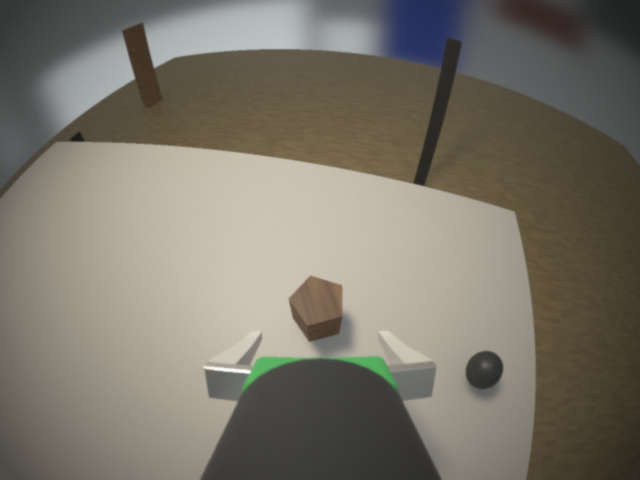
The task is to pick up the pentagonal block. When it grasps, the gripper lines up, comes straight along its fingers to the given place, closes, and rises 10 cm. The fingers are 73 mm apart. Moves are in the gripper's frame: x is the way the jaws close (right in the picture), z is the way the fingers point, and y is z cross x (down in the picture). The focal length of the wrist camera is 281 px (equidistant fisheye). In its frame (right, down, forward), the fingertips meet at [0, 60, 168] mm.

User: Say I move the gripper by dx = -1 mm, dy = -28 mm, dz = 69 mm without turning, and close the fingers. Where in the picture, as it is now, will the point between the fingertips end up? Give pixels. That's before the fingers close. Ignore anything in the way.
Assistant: [319, 276]

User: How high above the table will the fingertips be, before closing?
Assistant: 51 mm

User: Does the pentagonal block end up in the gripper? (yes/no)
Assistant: no

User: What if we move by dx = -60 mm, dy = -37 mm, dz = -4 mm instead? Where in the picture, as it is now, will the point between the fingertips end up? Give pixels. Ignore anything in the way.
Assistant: [221, 278]

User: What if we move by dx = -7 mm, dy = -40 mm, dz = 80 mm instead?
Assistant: [312, 261]
